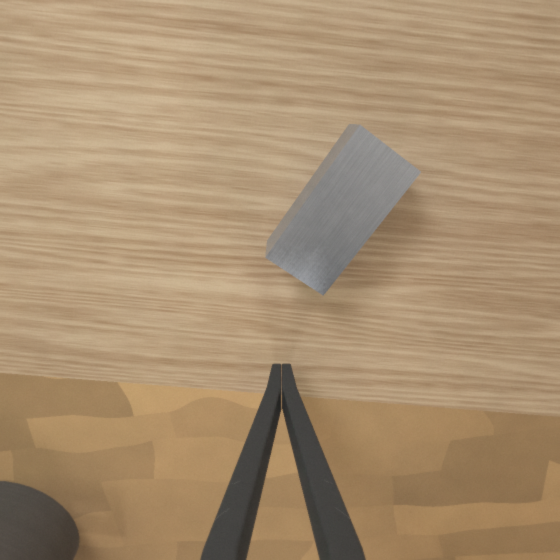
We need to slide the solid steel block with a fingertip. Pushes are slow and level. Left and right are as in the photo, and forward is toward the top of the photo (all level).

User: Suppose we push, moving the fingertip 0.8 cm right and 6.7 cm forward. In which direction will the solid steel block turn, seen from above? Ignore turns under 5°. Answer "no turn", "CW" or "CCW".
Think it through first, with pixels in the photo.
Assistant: The push goes from (281, 375) to (302, 230).
In the photo, it goes mostly up.
The center of mass is at (336, 209).
The push's line passes left of the center of mass.
Pushing up, left of the center of mass, turns it clockwise.
Answer: CW
